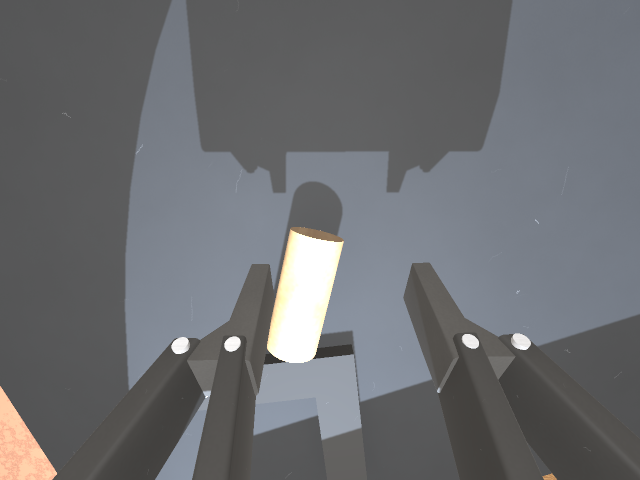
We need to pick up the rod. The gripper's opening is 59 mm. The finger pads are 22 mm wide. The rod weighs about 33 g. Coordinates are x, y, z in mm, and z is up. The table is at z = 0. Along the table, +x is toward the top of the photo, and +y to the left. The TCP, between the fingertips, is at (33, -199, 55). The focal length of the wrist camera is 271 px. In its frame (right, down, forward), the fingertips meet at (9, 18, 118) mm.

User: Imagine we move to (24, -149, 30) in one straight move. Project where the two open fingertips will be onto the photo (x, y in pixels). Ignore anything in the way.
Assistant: (186, 283) and (297, 282)

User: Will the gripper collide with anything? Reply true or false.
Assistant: true

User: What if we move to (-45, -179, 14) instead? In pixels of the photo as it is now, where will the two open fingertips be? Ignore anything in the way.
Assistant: (256, 378) and (349, 377)

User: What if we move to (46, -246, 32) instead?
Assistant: (371, 244) and (486, 243)

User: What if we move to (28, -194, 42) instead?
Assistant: (267, 282) and (388, 281)

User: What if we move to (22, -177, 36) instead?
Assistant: (236, 292) and (351, 290)

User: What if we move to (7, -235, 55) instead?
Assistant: (355, 337) and (483, 336)
